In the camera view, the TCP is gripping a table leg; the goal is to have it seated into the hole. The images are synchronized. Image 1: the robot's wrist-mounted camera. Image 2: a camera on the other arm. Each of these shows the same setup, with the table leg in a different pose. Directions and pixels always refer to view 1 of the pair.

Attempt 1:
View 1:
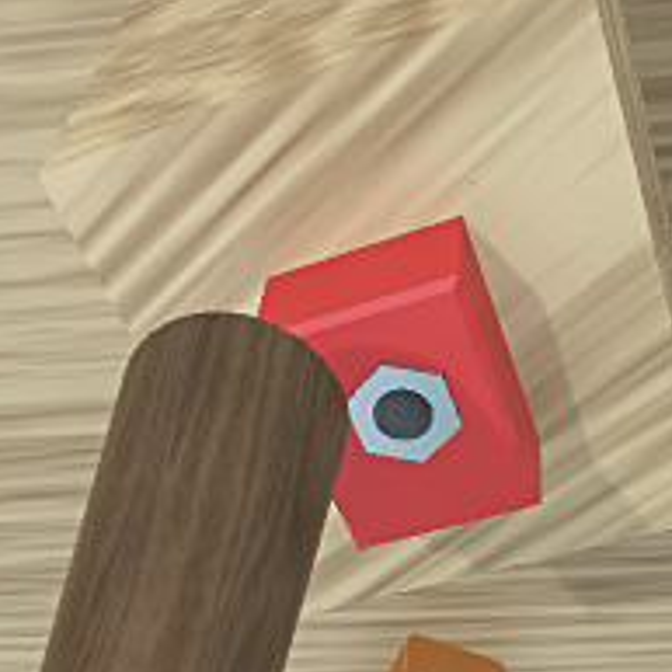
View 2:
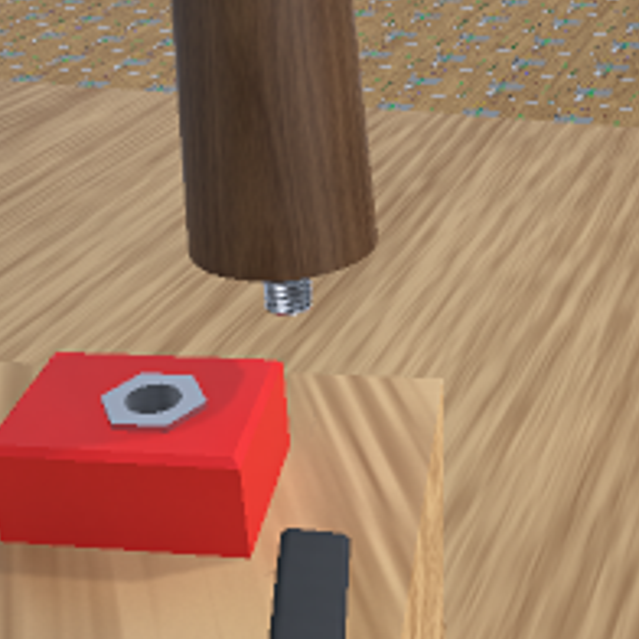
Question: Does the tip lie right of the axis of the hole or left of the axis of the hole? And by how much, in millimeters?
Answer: Left, 22.9 mm
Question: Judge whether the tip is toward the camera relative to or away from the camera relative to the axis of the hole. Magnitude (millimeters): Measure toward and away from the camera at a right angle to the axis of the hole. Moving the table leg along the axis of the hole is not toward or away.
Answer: Toward, 9.9 mm
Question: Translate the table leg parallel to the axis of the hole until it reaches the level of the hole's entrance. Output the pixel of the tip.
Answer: [259, 326]
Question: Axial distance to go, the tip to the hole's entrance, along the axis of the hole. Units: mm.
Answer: 9.9 mm

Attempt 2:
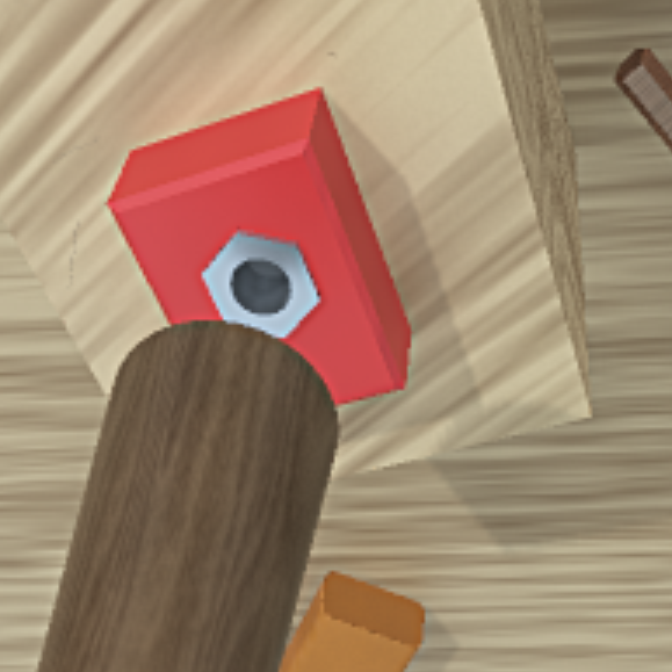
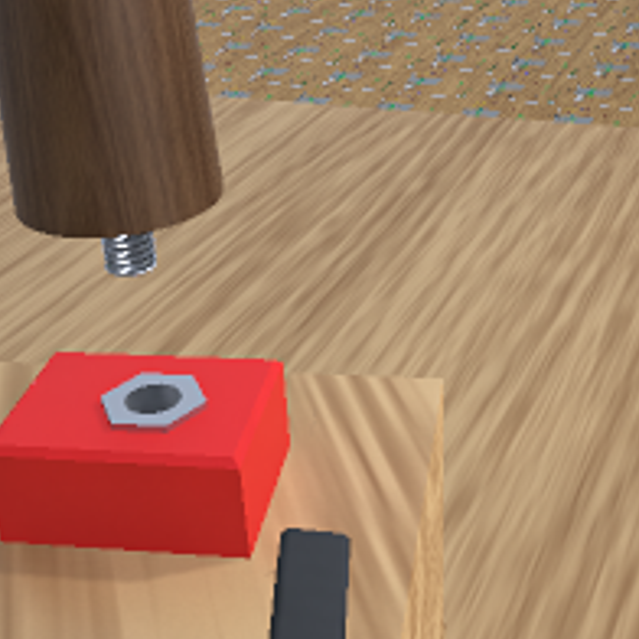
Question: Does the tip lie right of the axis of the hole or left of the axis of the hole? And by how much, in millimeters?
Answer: 0.0 mm
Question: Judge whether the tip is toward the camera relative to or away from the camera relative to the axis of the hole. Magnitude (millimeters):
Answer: 0.0 mm
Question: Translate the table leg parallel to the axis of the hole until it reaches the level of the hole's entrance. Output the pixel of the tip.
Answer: [260, 287]
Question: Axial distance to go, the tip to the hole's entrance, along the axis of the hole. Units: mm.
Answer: 23.4 mm

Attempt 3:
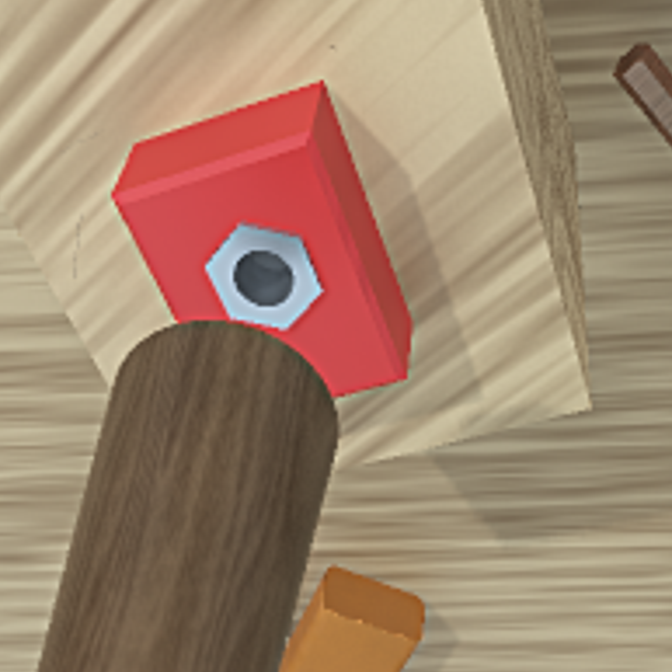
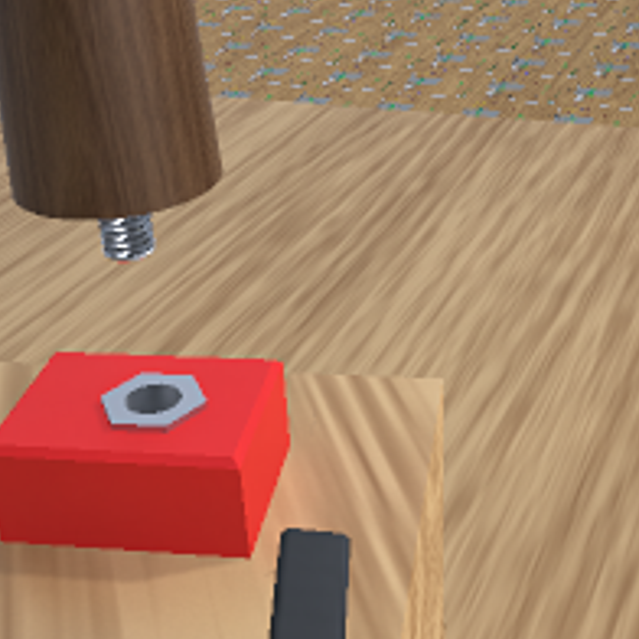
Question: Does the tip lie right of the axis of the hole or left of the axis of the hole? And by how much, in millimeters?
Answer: Left, 0.1 mm
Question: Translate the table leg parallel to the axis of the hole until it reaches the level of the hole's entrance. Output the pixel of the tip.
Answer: [263, 279]
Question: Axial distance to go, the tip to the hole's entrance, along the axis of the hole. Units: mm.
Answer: 25.9 mm

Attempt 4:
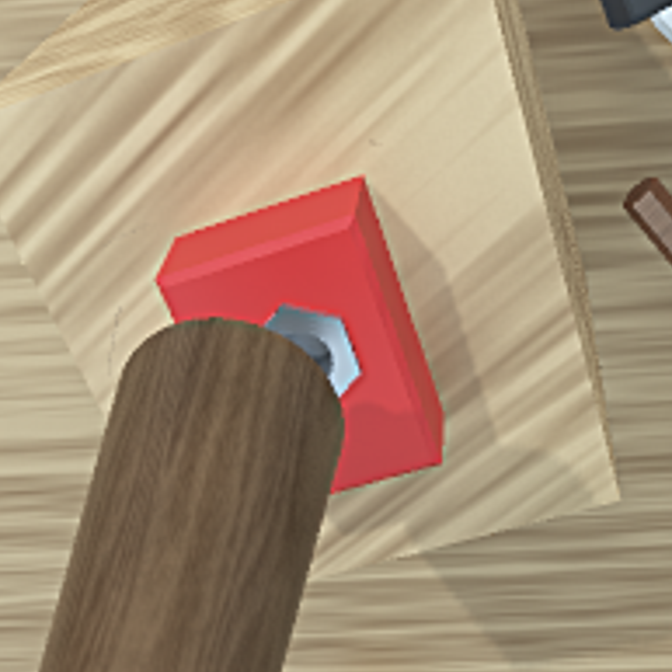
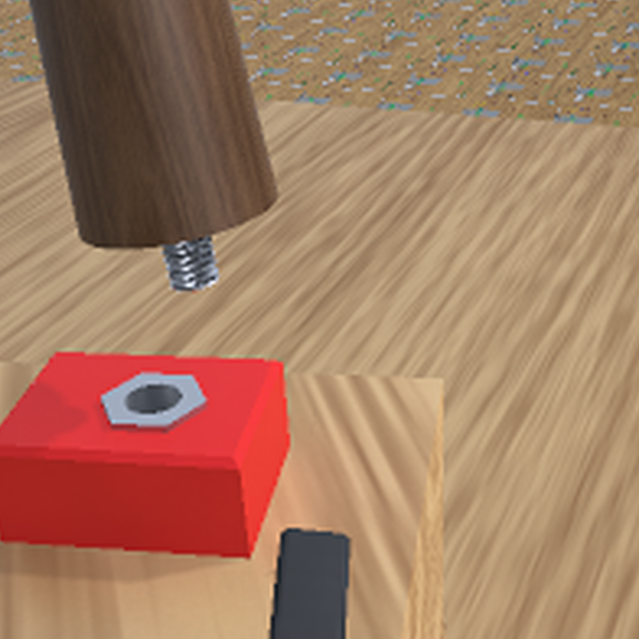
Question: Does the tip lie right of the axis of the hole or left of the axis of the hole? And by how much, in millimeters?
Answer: Left, 7.7 mm
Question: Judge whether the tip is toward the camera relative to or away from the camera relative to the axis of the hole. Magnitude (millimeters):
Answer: Toward, 5.0 mm
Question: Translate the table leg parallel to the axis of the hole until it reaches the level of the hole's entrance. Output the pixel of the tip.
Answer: [262, 315]
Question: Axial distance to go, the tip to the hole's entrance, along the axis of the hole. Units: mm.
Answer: 19.4 mm

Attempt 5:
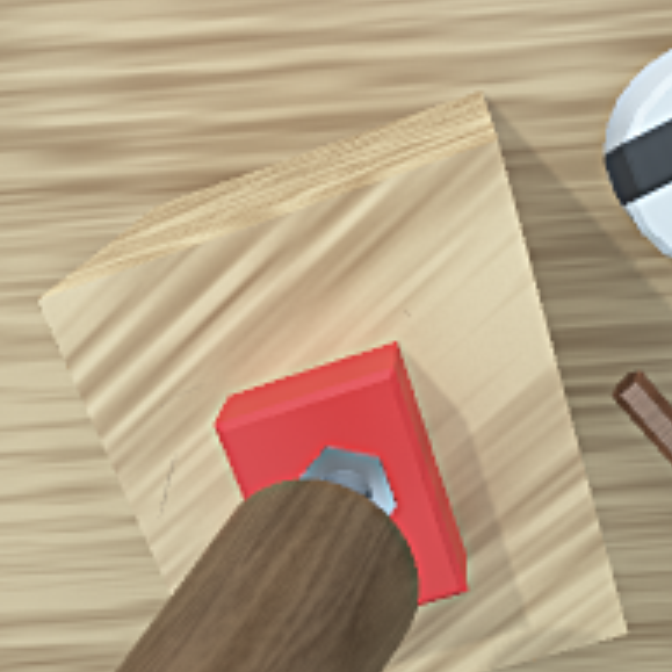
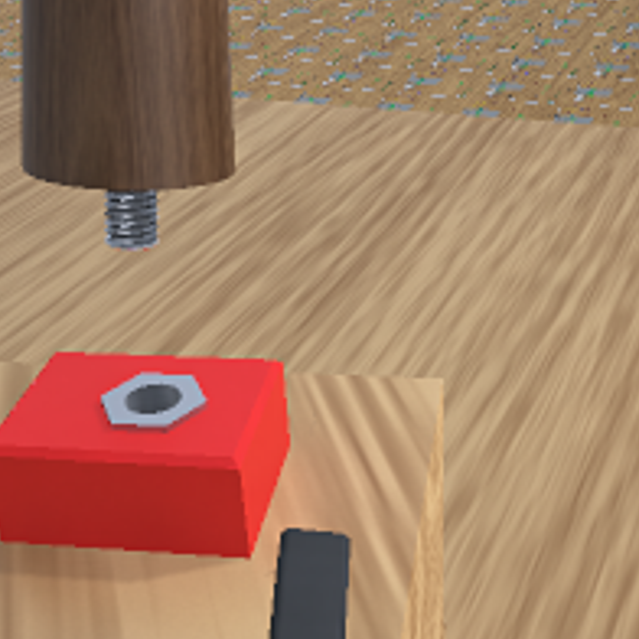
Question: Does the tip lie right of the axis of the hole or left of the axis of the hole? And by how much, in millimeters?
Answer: Right, 0.3 mm
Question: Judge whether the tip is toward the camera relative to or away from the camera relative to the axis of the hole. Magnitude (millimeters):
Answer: Toward, 1.3 mm
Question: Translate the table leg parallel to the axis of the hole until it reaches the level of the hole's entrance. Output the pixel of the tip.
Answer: [347, 489]
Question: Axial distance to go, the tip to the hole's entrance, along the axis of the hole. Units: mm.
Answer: 27.7 mm

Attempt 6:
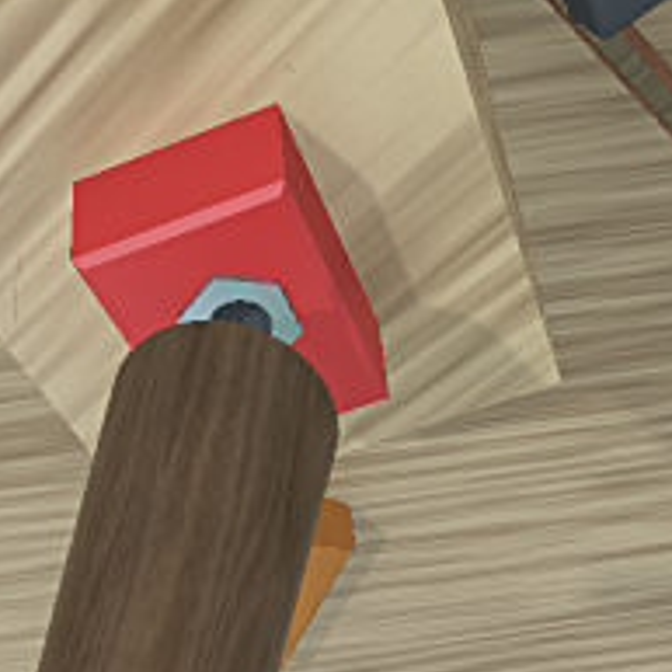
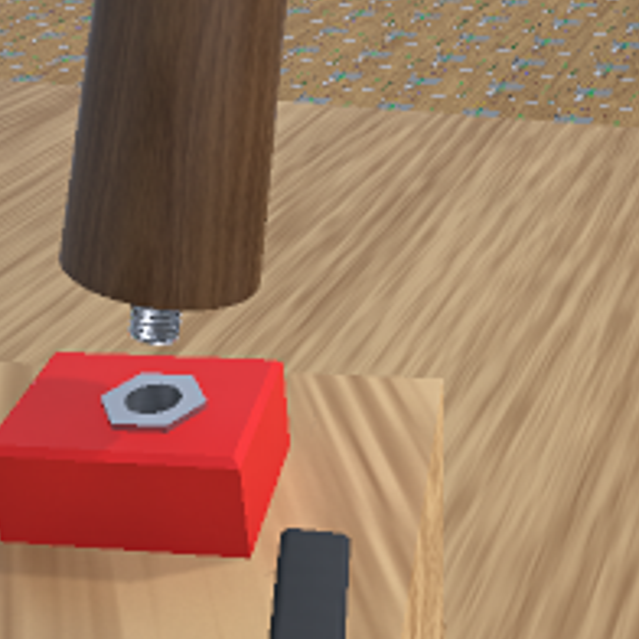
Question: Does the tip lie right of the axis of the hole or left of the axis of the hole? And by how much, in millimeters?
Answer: Left, 0.8 mm
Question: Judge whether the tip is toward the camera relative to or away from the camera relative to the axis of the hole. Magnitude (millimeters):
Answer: Toward, 1.5 mm
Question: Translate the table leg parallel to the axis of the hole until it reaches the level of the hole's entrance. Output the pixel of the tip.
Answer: [235, 317]
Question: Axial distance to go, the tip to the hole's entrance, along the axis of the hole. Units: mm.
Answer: 11.7 mm
